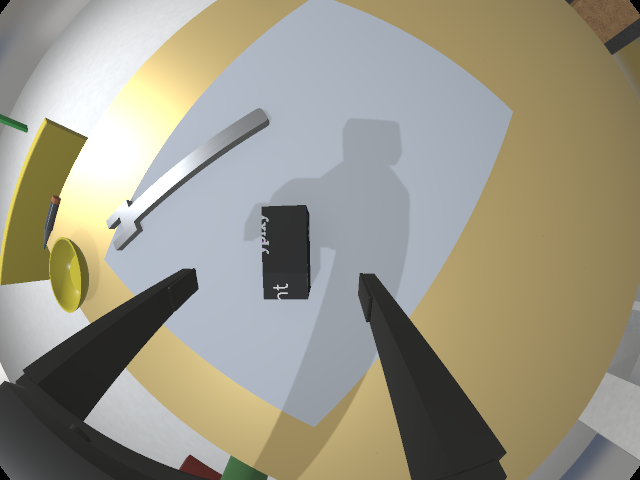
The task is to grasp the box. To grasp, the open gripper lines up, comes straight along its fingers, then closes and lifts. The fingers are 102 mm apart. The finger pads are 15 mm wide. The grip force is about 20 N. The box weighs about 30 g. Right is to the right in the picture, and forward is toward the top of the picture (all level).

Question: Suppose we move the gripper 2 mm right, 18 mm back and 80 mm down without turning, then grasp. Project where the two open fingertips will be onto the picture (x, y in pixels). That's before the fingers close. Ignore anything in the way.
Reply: [239, 285] and [347, 288]

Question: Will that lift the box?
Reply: Yes

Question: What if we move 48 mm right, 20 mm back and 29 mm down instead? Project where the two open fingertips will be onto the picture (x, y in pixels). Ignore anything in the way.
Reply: [276, 302] and [413, 302]

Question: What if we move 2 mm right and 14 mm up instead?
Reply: [189, 281] and [367, 287]

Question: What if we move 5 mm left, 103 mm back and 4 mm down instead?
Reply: [210, 406] and [344, 417]

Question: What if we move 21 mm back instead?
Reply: [198, 309] and [357, 317]
